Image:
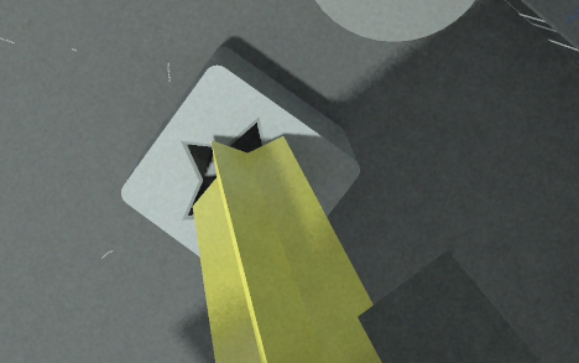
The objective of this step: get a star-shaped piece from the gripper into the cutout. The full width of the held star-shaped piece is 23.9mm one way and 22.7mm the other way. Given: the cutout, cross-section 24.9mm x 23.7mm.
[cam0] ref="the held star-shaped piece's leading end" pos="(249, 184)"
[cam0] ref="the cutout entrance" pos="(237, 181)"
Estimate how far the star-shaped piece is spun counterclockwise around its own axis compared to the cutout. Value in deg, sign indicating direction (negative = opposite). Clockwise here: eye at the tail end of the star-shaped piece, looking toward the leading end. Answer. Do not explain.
-16
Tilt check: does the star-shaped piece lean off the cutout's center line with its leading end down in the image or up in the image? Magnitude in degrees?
4 degrees up
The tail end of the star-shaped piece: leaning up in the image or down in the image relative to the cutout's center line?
Down
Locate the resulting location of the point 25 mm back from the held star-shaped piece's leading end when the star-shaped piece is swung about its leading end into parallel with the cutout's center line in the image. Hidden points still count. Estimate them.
(247, 220)
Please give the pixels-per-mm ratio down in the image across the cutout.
4.7
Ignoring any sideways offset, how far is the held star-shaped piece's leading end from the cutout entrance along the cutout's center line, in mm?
Can't tell exactly when looking along the axis: roughly 0 to 18 mm. A look from the side would settle it.
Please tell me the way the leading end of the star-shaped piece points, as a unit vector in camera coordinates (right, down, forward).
[0.05, -0.16, 0.98]
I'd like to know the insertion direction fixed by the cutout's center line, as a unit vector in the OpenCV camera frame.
[0.18, -0.09, 0.98]
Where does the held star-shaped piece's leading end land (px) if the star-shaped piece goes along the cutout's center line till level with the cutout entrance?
(249, 182)
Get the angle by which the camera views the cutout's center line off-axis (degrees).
15
